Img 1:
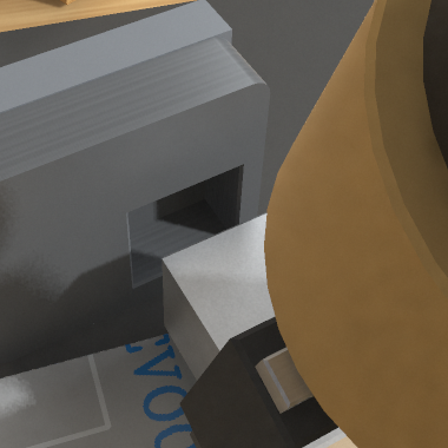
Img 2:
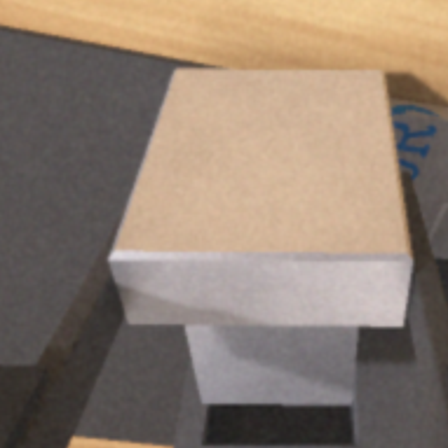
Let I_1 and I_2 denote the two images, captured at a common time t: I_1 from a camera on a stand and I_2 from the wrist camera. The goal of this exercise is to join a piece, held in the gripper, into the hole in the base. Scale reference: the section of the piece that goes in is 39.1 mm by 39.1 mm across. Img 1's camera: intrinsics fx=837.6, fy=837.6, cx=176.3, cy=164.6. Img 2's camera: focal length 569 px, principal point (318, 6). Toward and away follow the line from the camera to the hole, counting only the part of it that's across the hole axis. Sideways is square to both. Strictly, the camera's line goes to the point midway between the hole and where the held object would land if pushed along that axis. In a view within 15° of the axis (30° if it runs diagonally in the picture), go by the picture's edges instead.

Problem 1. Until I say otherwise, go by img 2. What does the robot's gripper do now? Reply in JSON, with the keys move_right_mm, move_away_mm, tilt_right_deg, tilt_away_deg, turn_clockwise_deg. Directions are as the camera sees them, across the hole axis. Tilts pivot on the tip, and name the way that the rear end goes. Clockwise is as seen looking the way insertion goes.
{"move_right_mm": 0.3, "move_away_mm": 0.2, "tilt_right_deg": 0, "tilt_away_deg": 0, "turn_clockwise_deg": 0}

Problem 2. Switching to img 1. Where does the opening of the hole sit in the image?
(186, 228)

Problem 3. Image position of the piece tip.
(214, 267)

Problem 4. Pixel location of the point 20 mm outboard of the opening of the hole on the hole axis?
(215, 271)

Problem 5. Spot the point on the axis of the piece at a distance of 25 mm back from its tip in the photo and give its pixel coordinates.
(253, 326)

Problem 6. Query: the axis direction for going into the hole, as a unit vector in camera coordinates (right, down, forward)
[-0.47, -0.66, 0.59]

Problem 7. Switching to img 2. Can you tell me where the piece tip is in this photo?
(281, 330)

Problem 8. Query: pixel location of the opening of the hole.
(284, 362)

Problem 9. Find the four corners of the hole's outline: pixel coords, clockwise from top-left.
(226, 297), (349, 297), (355, 442), (205, 441)

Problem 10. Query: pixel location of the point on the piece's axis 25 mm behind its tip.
(278, 280)

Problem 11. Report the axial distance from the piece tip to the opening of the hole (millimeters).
18.7

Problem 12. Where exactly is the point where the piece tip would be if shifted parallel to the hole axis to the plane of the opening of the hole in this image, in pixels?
(283, 363)

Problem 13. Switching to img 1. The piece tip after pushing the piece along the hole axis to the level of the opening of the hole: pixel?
(186, 227)
